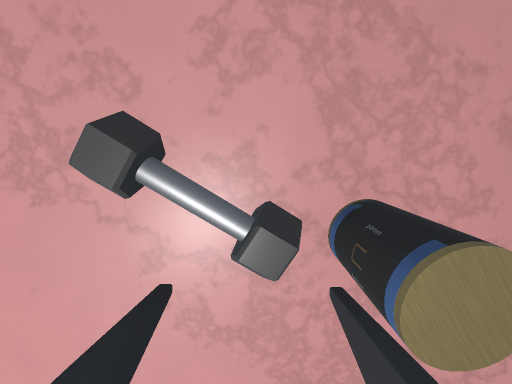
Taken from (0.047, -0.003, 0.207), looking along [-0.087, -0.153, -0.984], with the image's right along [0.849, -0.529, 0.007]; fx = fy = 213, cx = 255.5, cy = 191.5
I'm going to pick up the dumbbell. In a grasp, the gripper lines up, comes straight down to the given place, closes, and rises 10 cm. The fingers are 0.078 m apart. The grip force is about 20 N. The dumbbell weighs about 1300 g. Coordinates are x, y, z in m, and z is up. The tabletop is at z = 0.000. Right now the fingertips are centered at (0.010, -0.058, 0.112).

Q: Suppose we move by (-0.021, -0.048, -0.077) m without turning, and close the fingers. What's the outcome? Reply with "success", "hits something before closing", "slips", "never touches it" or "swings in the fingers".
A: never touches it
